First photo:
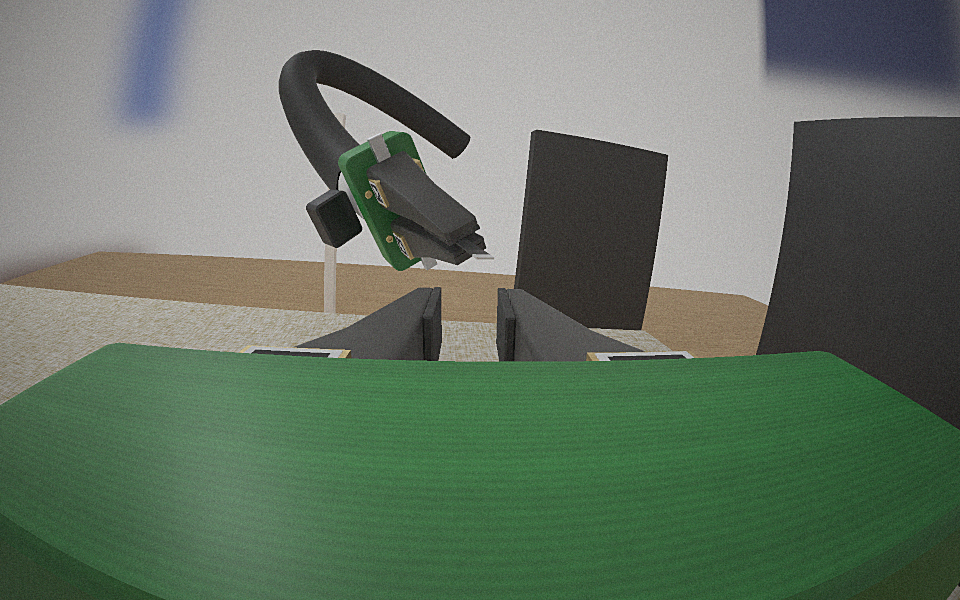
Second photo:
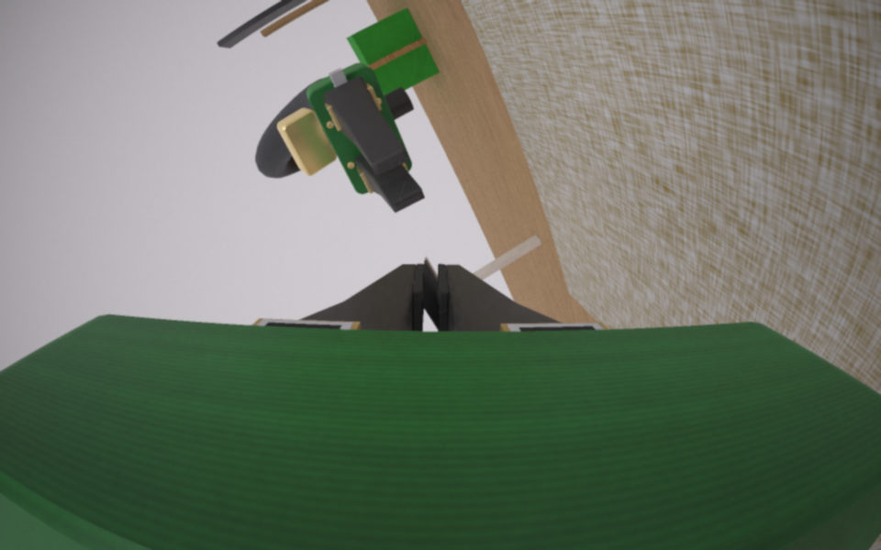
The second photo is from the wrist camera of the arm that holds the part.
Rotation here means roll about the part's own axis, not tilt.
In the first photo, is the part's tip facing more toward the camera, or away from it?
toward
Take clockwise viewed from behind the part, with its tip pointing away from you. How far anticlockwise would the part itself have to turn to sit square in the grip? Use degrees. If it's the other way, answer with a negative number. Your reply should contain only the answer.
-31
